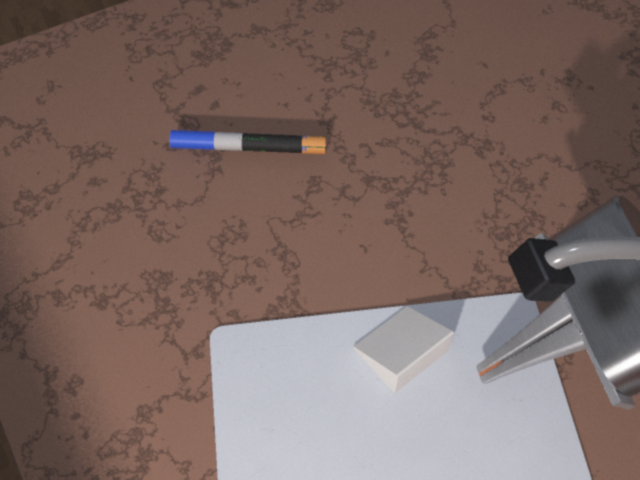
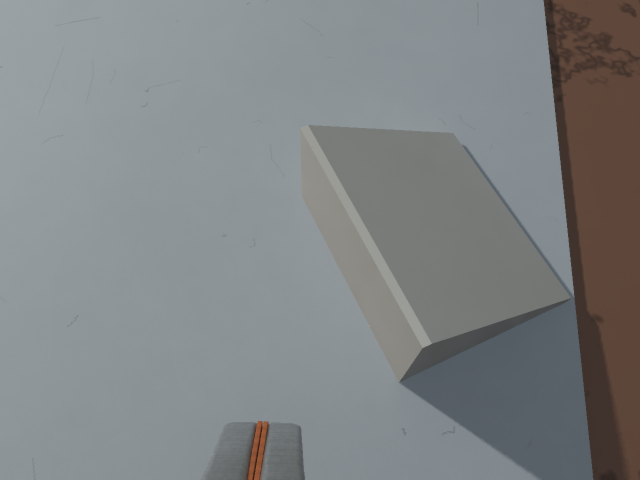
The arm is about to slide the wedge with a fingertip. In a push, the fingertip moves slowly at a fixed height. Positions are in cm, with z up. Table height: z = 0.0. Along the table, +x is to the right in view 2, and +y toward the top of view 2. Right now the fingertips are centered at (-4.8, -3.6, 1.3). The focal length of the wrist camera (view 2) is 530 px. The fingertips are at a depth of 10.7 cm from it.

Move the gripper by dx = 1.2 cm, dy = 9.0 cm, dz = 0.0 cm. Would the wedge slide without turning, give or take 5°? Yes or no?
No

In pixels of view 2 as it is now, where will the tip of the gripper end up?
(321, 91)

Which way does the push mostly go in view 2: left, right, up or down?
up
